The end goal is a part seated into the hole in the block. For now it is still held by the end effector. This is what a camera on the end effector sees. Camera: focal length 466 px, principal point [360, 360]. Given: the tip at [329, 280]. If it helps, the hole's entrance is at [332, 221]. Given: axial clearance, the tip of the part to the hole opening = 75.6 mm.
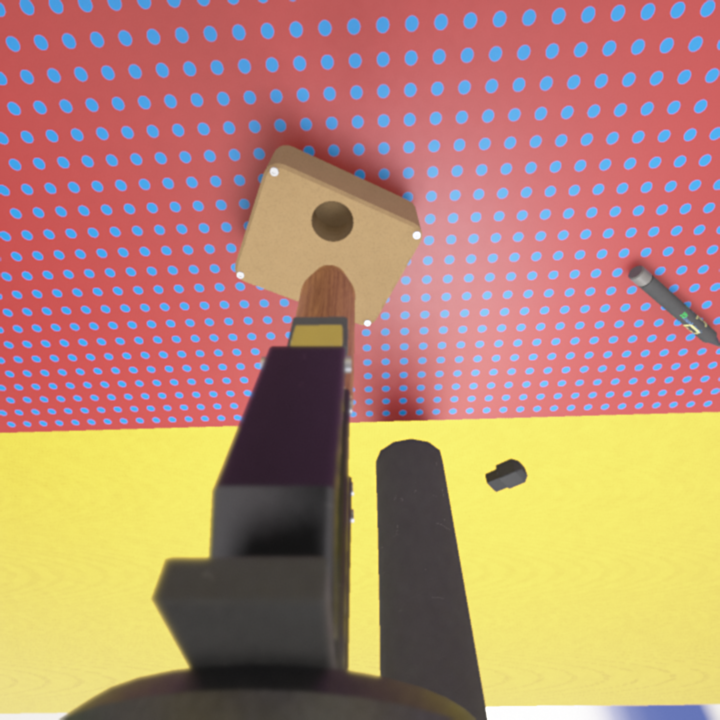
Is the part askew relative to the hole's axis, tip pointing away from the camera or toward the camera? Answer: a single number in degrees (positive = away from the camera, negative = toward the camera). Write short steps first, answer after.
Tip at [329, 280]
30 mm back along its center line: [326, 310]
If it were straight, that would be at [326, 312]
The difference has a component of 2.1 px toward the camera
At about 1.83 px/mm, that's 2.1 / 1.83 = 1.1 mm
Its rear end leans asin(1.1 / 30) = 2° that way, so its tip points away from the camera
=> 2
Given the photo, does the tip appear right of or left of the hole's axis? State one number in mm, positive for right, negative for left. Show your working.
Tip at [329, 280], hole at [332, 221]
Gap along the axis ≈ 75.6 mm
Pushed straight in, it lands at [335, 221]
Its miss has a component of 3.1 px right
Scale that way ≈ 1.58 px/mm
Offset = 3.1 / 1.58 = 2.0 mm
=> 2.0
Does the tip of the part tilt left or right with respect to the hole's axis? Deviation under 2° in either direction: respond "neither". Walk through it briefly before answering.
Tip at [329, 280]
30 mm back along its center line: [326, 310]
If it were straight, that would be at [326, 312]
The difference has a component of 0.5 px left
At about 2.19 px/mm, that's 0.5 / 2.19 = 0.2 mm
Its rear end leans asin(0.2 / 30) = 0° that way
=> neither
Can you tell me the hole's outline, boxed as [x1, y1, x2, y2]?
[311, 200, 353, 241]
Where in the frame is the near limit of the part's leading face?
[331, 264]
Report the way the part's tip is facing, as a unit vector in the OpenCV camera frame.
[0.00, -0.60, 0.80]
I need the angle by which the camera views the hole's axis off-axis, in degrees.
23°
